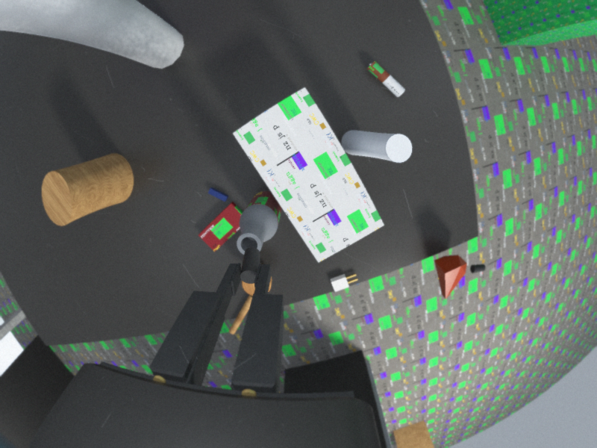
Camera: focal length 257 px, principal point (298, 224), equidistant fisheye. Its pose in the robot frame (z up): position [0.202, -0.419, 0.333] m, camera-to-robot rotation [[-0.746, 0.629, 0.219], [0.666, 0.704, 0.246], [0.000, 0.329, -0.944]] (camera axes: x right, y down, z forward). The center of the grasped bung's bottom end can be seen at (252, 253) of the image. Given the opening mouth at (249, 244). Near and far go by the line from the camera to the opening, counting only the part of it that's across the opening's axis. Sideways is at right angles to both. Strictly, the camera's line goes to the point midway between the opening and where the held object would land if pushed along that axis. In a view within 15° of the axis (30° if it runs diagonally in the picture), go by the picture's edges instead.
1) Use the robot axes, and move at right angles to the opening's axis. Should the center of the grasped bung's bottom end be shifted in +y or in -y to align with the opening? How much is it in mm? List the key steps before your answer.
Move right ≈ -4.8 mm, along [-0.41, 0.91, 0.00]
Move away from the camera ≈ 0.8 mm, along [0.91, 0.41, 0.00]
y: -4.8 × 0.91 + 0.8 × 0.41 = -4.0 mm
So: -y, 4.0 mm

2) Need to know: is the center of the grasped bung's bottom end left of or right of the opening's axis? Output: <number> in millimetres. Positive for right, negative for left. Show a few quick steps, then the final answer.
Tip at (252, 253), opening at (249, 244)
Gap along the axis ≈ 12.5 mm
Pushed straight in, it lands at (254, 246)
Its miss has a component of 5.9 px right
Scale that way ≈ 1.24 px/mm
Offset = 5.9 / 1.24 = 4.8 mm
So: 4.8

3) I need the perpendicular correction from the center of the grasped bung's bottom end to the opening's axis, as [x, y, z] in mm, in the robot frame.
[2.6, -4.0, 0.0]

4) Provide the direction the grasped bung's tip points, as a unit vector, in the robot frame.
[-0.14, -0.25, -0.96]

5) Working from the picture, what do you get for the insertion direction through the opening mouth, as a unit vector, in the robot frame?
[0.00, 0.00, -1.00]

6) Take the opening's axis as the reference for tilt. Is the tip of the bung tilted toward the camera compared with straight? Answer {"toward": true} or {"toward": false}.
{"toward": true}

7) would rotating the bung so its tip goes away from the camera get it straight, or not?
yes

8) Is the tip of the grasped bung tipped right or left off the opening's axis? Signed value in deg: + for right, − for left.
-10
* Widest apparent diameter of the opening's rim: 17 px
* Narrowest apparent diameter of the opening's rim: 15 px
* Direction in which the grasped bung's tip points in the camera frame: [-0.07, -0.58, 0.81]
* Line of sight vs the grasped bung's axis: 42°
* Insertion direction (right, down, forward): [0.00, -0.33, 0.94]
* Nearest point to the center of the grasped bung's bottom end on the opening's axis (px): (246, 251)
